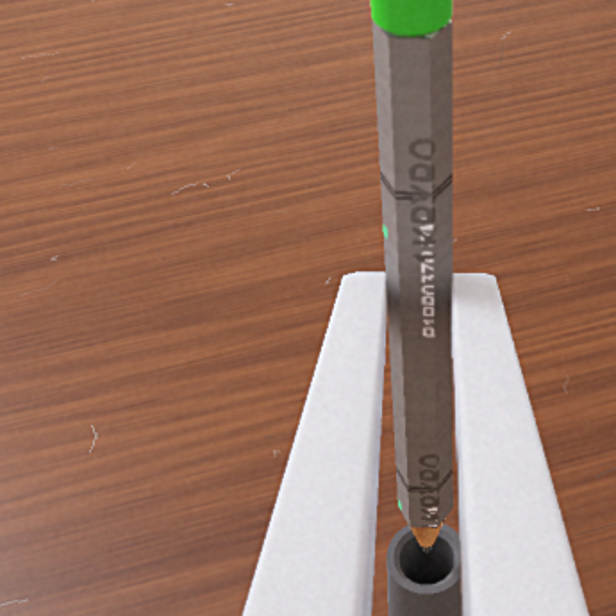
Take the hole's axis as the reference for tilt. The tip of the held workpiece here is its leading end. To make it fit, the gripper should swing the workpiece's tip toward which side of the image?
Left
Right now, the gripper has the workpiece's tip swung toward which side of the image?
Right
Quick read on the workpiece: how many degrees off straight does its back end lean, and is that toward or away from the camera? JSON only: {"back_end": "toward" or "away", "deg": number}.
{"back_end": "away", "deg": 3}
